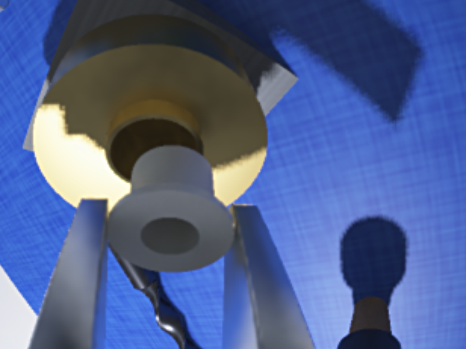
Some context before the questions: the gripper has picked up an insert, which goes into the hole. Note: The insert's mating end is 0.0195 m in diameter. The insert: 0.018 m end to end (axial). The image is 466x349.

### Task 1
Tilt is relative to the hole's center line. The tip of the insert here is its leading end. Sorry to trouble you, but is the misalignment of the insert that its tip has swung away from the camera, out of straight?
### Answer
Yes
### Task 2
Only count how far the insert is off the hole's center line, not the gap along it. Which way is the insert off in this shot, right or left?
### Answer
It's off to the right.
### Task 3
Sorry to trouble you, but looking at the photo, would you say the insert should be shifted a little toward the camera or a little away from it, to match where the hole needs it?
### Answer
toward
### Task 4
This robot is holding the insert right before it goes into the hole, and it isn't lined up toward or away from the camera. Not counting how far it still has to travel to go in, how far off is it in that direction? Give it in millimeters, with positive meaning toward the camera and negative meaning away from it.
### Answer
-4.8 mm
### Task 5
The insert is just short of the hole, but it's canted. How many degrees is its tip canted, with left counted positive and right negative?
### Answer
-4°
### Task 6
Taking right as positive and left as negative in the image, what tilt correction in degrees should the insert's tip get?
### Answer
-4°
